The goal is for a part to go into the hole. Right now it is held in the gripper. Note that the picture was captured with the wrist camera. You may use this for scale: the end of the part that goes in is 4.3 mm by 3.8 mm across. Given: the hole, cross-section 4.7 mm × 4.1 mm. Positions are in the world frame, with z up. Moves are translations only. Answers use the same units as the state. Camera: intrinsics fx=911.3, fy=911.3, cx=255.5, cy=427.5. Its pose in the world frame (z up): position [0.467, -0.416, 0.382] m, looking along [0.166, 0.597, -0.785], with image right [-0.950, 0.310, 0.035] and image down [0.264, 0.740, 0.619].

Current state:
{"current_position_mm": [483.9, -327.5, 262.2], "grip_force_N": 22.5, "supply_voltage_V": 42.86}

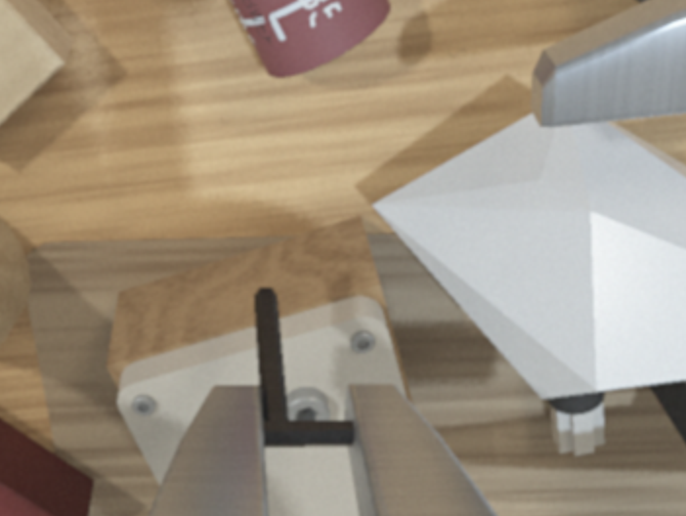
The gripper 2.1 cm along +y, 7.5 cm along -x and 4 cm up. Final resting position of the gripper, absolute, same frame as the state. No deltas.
[408.9, -306.5, 302.2]

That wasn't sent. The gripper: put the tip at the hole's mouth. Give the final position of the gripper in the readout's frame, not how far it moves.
[485.6, -292.6, 254.8]

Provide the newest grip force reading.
22.5 N
